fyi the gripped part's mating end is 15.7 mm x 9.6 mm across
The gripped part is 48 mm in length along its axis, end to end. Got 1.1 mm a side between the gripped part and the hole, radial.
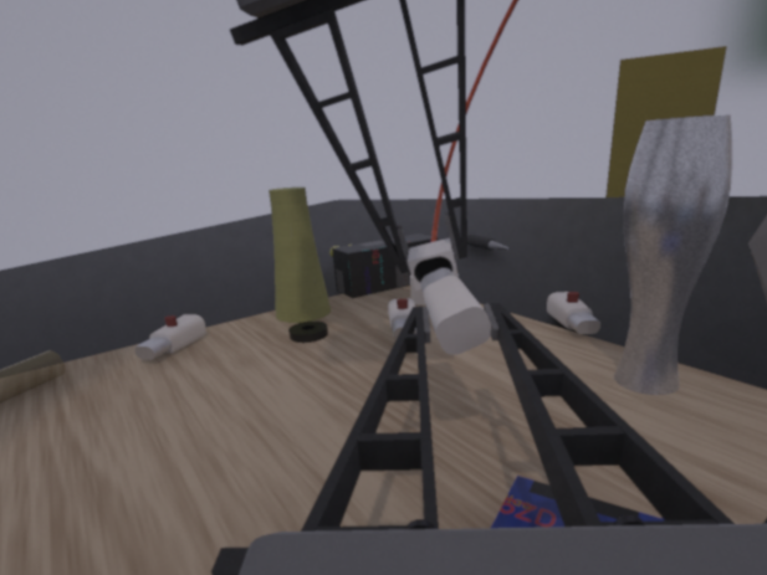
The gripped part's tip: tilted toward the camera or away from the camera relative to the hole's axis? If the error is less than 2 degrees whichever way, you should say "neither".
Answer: toward
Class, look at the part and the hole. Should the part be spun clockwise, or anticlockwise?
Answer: clockwise
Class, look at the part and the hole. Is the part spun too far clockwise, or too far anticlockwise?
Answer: anticlockwise
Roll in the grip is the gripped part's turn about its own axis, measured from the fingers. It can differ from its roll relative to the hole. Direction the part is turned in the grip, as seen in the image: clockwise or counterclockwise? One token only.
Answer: counterclockwise
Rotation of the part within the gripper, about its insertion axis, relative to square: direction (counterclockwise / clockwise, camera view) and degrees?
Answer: counterclockwise, 21.3°
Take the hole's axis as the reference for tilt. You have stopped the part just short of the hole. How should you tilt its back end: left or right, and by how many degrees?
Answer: Left, 11.6°
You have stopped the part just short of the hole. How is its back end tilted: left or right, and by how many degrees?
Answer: Right, 11.6°
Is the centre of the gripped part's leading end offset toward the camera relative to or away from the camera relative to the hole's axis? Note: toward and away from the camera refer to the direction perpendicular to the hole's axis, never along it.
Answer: away
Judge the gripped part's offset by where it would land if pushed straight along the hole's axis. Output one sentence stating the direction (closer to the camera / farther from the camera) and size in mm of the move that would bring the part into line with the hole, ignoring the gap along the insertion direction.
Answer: Move it 1.7 mm closer to the camera.
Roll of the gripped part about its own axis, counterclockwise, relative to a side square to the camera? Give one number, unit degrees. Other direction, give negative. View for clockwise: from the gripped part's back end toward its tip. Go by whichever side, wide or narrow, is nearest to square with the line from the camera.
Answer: -3.6
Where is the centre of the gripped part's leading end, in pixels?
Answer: (436, 280)
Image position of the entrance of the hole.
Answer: (433, 270)
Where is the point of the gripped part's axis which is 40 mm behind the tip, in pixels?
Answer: (458, 321)
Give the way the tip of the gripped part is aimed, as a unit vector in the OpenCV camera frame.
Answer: [-0.13, -0.49, 0.86]
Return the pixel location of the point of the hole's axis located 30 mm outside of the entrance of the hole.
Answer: (433, 292)
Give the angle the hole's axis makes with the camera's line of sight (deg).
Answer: 17.4 degrees
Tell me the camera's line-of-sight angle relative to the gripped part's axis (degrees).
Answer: 26.7 degrees
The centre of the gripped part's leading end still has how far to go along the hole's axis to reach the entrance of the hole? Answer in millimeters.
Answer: 9.7 mm
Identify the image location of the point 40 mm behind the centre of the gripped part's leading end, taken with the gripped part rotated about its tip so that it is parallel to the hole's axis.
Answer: (437, 314)
